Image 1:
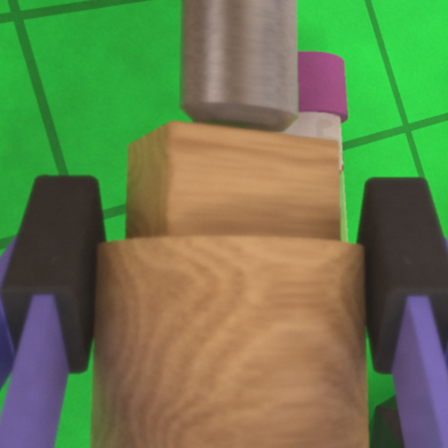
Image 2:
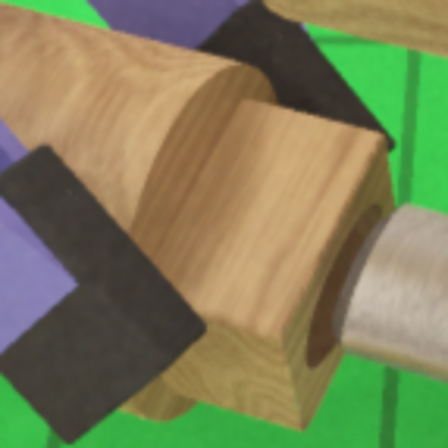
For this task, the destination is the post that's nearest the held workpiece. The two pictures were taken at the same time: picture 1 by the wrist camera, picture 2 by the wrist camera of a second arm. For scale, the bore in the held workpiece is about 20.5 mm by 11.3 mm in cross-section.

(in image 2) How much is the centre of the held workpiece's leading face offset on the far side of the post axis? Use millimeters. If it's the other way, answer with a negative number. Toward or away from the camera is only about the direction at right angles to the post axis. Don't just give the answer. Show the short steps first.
Image 2: leading end at [344, 285], post at [360, 273]
Image 1: leading end at [232, 142], post at [240, 126]
Let g be the gap along the axis, d the offset away from image 2's camera, and s the offset downward in image 2
s ≈ 1.6 mm
In image 2 it looks 1.2 mm out along the axis: 0.95 g - 0.31 d = 1.2
In image 1 it looks -1.1 mm across the axis (right is positive): -0.87 d + 0.5 s = -1.1
Solving: g = 2.0 mm, d = 2.2 mm
So: +2.2
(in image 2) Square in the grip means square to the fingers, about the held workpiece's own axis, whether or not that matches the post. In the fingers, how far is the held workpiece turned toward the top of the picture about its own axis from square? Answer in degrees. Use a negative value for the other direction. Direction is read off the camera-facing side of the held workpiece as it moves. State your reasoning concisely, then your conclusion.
Across its leading end, its midline runs from [292, 390] to [394, 186]
Square in the fingers, that would run from [289, 344] to [394, 232]
So it's rolled about 26° toward the bottom of the picture
So: -26
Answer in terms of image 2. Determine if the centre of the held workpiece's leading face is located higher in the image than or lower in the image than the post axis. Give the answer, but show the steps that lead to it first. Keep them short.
Leading end at [344, 285], post at [360, 273]
Gap along the axis ≈ 2.0 mm
Pushed straight on, it lands at [362, 290]
Its miss has a component of 15.7 px toward the bottom of the picture
Scale that way ≈ 9.75 px/mm
Offset = 15.7 / 9.75 = 1.6 mm
So: lower
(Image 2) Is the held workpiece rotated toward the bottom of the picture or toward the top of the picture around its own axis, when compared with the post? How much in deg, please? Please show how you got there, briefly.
Across its leading end, its midline runs from [292, 390] to [394, 186]
Matched to the post, that would run from [292, 387] to [394, 189]
So it's rolled about 2° toward the bottom of the picture
So: 2° down
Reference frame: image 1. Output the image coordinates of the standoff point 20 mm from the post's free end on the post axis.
[239, 261]
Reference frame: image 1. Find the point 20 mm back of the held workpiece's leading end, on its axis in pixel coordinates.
[231, 276]
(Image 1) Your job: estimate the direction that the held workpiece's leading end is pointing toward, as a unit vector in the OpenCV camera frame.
[0.00, -0.98, 0.18]
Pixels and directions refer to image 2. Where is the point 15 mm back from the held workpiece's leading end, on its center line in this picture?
[214, 248]
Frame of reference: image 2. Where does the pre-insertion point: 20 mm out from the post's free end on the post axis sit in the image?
[184, 224]
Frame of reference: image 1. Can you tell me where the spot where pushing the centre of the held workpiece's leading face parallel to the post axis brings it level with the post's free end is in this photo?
[232, 129]
